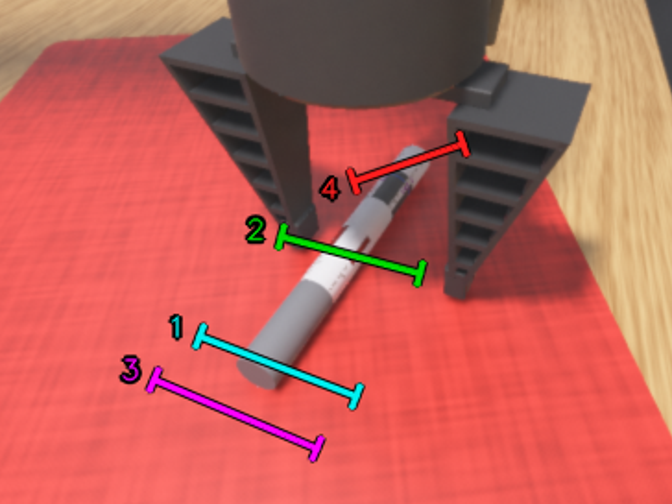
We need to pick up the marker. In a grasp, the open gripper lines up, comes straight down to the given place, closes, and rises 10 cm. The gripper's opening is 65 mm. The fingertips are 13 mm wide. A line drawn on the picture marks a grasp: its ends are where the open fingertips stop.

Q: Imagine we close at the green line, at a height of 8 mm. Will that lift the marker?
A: Yes
